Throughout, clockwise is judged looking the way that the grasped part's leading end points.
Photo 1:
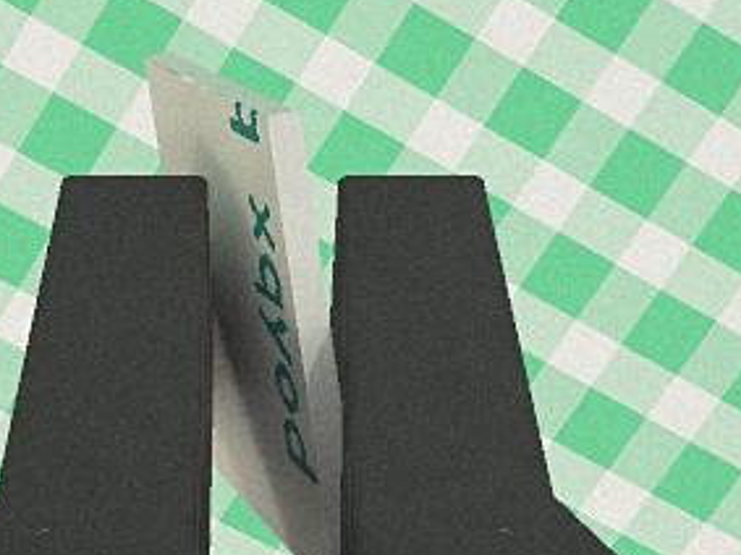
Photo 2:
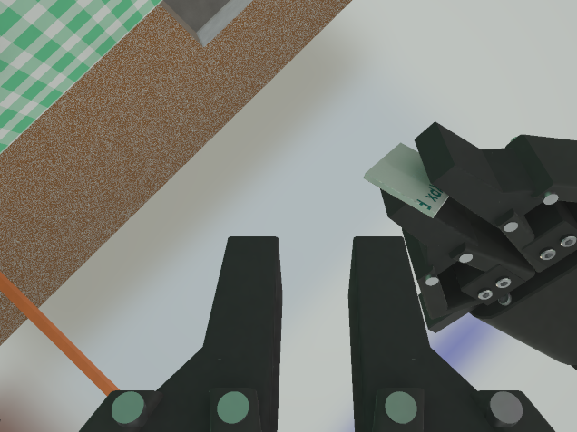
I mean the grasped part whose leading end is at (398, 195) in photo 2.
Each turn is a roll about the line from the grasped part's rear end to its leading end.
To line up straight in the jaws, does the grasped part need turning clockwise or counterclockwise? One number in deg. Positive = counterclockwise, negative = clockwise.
22
